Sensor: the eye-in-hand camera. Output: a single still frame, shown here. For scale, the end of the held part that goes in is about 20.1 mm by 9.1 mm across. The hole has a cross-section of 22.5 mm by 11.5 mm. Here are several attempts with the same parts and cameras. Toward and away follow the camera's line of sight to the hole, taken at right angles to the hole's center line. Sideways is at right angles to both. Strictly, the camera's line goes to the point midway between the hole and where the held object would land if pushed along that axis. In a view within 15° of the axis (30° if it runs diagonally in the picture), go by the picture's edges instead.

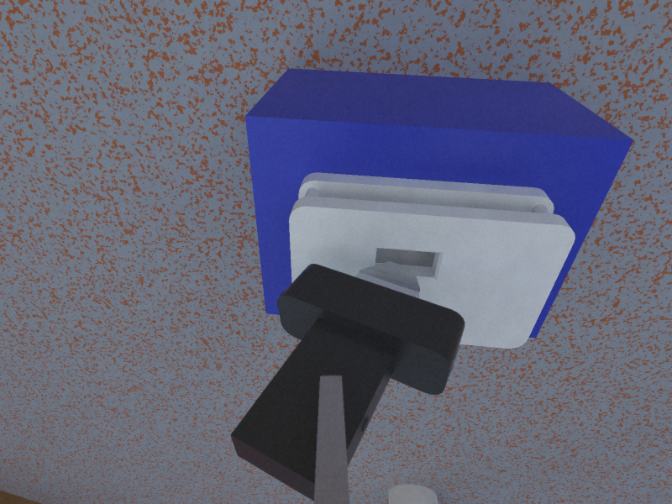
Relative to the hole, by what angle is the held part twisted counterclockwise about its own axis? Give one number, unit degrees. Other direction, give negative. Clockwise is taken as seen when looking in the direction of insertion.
2
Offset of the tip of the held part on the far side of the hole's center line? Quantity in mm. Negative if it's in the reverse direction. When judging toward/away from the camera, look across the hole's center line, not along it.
-5.2
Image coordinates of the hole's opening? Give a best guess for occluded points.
x=406, y=264

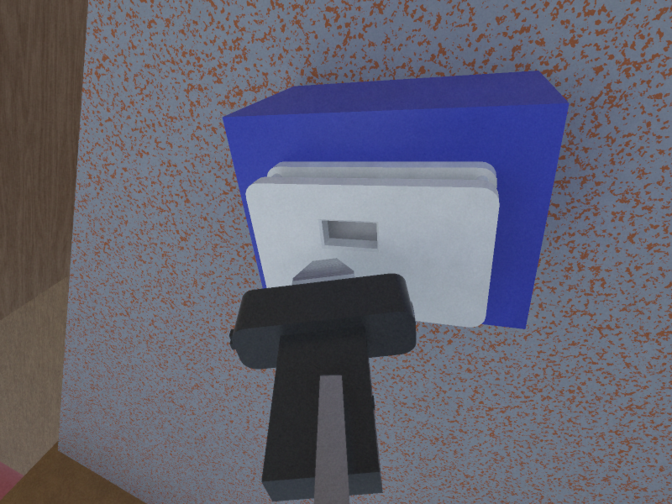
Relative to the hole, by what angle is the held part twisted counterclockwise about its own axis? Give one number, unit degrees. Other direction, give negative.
2
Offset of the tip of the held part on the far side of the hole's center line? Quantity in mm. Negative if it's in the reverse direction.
1.2
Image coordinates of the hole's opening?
x=348, y=235

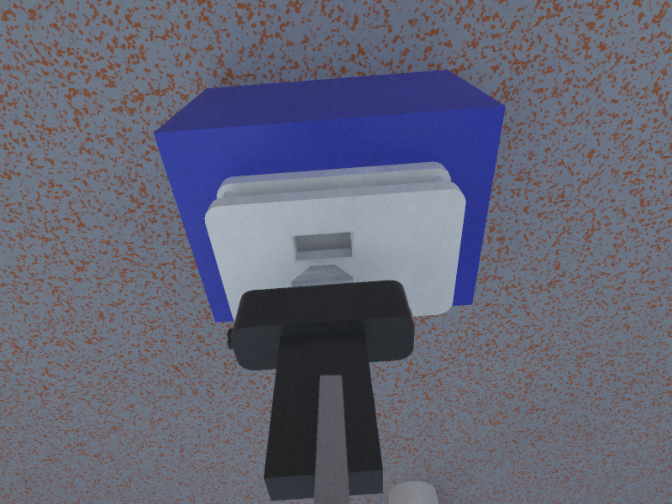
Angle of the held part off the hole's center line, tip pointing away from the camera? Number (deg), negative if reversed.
0
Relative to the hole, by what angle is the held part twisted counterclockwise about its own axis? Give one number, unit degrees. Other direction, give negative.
0
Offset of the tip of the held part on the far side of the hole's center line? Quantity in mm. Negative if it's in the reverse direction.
-0.8
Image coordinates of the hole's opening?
x=323, y=248

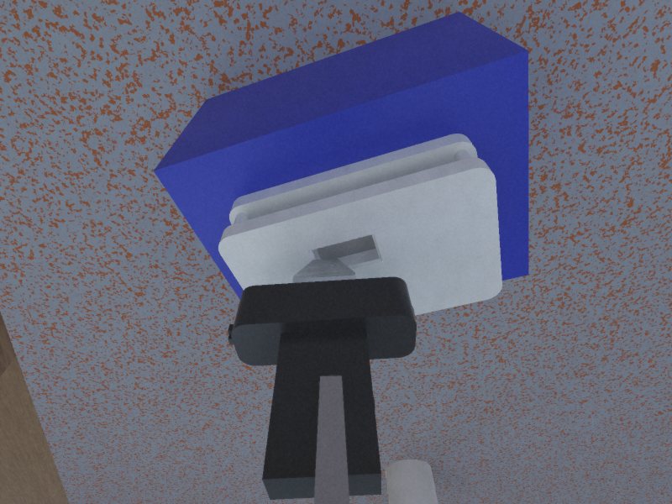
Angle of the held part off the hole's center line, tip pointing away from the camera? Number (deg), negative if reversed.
3
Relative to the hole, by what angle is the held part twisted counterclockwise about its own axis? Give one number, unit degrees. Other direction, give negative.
-14
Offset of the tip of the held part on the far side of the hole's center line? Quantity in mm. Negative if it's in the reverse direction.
-0.5
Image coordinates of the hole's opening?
x=346, y=256

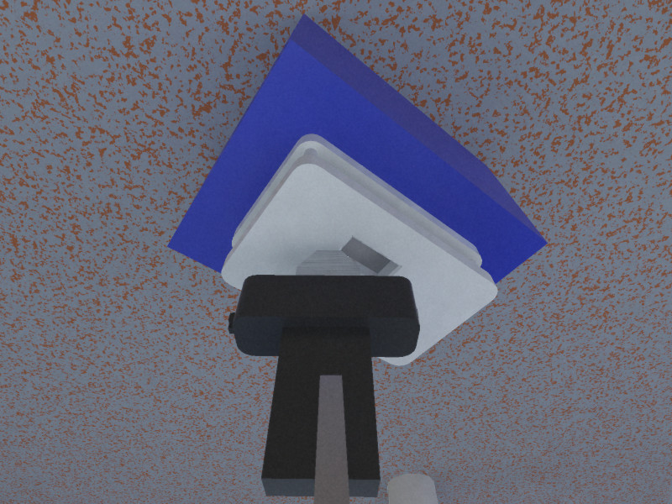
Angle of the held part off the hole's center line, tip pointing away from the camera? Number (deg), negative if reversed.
-3
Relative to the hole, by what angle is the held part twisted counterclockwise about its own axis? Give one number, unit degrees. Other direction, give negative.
36
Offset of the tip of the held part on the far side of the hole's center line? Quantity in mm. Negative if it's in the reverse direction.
-10.3
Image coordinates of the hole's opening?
x=366, y=263

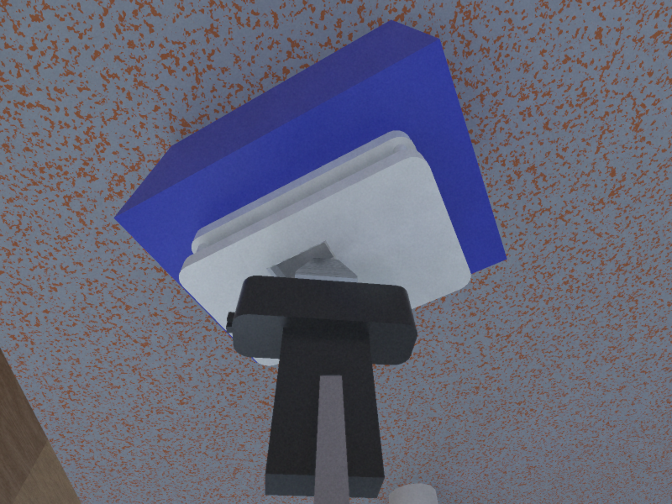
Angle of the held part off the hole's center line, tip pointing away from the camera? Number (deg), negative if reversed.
-2
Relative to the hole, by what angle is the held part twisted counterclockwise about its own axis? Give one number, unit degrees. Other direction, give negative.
-33
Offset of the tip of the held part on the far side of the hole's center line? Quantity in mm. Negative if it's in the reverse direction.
-4.1
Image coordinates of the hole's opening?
x=304, y=267

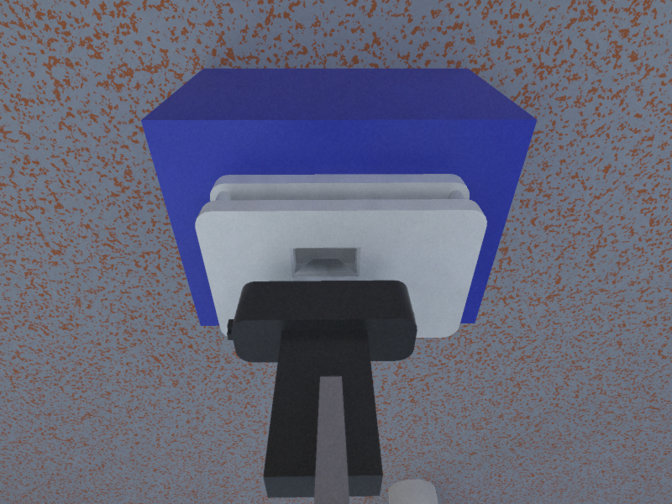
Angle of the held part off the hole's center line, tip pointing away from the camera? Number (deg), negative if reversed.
0
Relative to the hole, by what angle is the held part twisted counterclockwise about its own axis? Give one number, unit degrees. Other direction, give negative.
0
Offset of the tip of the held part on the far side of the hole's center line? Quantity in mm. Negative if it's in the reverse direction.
0.0
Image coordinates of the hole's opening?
x=325, y=263

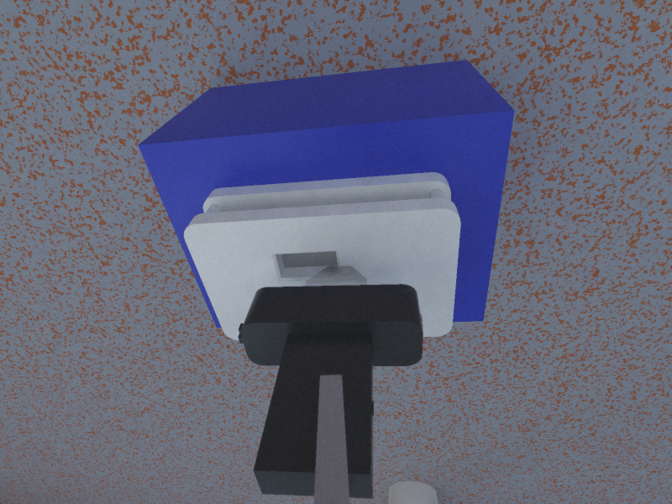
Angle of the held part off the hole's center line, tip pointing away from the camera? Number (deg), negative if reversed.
3
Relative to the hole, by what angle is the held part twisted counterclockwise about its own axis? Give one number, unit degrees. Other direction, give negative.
-1
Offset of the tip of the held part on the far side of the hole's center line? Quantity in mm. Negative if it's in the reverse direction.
-3.3
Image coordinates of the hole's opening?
x=307, y=266
